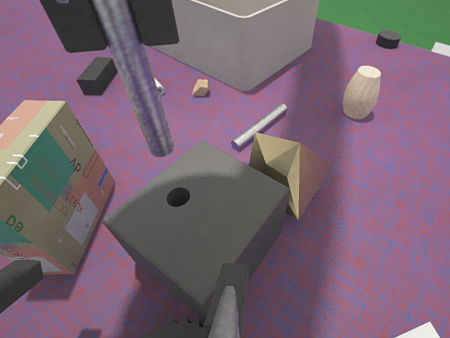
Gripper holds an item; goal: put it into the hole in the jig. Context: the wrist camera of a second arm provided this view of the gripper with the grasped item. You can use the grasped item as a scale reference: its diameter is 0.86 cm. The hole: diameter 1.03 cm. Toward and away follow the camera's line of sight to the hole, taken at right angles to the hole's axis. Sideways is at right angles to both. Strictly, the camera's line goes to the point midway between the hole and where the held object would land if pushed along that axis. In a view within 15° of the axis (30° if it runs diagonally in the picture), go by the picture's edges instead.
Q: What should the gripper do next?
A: It's lined up and straight, so guide it straight in.
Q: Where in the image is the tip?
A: (162, 148)
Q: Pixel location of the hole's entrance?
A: (178, 196)
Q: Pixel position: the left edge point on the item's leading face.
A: (150, 152)
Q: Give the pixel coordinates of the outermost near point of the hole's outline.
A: (181, 205)
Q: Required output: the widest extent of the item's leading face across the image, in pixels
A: 25 px
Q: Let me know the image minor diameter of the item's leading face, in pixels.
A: 16 px
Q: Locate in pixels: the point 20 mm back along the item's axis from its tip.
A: (147, 104)
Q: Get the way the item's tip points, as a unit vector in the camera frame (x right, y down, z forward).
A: [-0.06, 0.68, 0.73]
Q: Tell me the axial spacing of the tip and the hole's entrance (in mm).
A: 31.6 mm
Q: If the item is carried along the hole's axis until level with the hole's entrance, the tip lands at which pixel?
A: (179, 196)
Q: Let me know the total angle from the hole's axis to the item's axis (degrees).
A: 0 degrees
